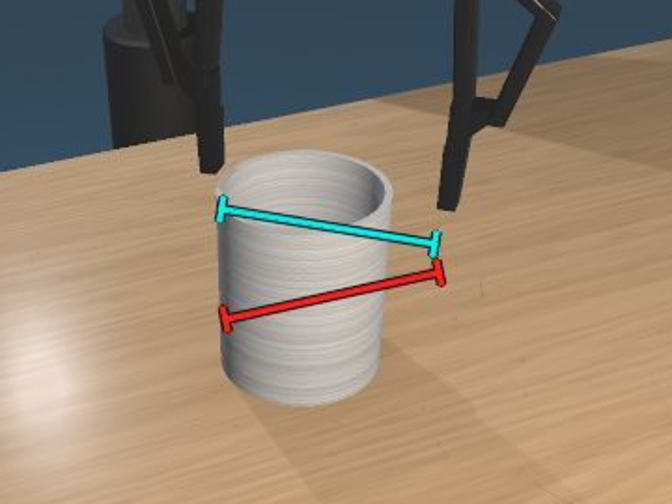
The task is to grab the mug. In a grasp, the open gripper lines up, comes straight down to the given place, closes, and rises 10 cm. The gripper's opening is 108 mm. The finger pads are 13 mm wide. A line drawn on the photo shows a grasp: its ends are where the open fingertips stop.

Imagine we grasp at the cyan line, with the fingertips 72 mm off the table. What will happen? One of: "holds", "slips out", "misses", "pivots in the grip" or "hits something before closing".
holds
